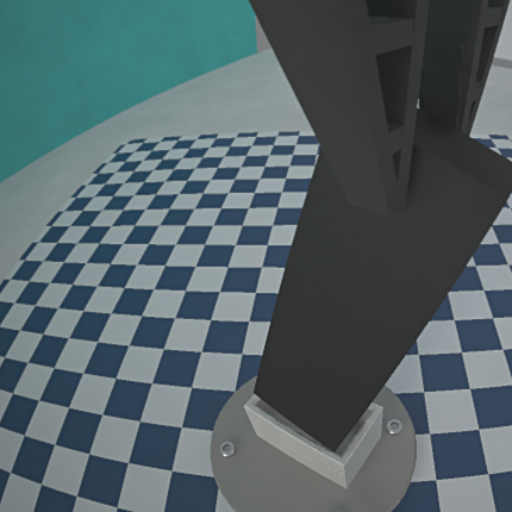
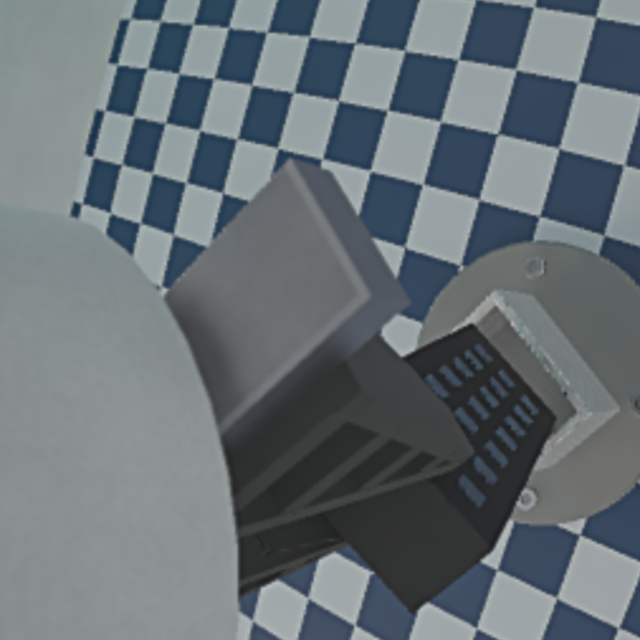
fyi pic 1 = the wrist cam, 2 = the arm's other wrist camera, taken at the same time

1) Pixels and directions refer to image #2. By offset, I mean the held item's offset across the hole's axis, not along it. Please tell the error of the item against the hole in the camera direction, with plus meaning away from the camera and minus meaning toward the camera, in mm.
+2.0 mm
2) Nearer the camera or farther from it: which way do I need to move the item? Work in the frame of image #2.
Nearer the camera.
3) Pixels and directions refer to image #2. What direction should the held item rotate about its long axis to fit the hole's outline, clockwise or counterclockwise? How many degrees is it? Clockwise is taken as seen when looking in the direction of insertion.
0 degrees
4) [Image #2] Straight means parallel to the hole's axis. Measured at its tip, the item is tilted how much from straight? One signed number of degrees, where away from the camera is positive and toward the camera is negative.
+16°
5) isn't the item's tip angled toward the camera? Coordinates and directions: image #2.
no
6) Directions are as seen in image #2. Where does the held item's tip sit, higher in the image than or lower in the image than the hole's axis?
Lower
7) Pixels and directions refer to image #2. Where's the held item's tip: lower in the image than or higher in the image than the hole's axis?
Lower
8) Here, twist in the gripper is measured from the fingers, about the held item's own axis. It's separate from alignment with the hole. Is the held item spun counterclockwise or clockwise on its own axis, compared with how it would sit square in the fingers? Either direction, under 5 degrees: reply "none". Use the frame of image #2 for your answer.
none
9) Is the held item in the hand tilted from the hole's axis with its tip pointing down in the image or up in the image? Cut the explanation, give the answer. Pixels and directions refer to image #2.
Up
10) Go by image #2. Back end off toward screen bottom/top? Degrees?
Toward screen bottom, 9°
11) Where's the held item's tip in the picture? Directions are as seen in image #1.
[306, 406]
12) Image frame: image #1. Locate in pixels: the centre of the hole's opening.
[312, 407]
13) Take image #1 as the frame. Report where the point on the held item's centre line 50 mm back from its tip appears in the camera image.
[351, 314]
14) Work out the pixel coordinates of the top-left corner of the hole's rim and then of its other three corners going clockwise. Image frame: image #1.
[288, 365], [372, 409], [341, 455], [254, 403]
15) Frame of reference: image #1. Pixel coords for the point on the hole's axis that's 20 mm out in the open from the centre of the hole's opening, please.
[305, 375]
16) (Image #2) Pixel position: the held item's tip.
[491, 391]
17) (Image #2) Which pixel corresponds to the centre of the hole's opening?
[507, 382]
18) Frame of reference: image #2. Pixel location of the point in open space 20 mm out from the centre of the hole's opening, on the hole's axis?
[471, 384]
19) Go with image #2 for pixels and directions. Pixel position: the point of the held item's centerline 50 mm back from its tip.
[449, 433]
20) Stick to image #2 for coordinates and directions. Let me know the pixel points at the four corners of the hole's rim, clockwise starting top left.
[442, 354], [494, 304], [576, 412], [519, 460]
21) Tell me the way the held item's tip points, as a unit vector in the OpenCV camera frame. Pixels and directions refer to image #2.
[0.27, -0.17, 0.95]
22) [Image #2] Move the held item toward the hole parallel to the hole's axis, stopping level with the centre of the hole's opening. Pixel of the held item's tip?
[500, 390]
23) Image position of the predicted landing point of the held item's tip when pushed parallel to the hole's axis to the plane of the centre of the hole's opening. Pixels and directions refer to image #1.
[308, 414]
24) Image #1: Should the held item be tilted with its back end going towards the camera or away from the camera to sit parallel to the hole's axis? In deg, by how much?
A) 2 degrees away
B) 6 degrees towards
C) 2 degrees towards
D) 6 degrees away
D
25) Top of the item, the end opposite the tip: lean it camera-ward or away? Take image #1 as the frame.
Away
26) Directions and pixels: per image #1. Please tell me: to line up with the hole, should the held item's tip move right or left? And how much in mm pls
Right, 1.6 mm
